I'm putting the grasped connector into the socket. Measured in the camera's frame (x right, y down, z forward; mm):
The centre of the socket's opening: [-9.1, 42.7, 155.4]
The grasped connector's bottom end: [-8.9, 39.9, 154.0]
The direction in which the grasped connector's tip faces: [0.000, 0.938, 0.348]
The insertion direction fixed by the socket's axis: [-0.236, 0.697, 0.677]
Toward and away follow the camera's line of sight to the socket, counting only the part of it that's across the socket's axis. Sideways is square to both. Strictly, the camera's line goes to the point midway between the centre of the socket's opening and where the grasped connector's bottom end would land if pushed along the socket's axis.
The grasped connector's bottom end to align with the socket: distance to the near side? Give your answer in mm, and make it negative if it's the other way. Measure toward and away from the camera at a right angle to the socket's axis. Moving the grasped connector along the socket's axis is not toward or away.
1
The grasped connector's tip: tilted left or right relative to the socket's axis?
right
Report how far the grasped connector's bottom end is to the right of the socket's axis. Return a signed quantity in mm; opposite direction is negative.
-1
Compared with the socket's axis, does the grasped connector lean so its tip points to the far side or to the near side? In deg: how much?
near side, 20°
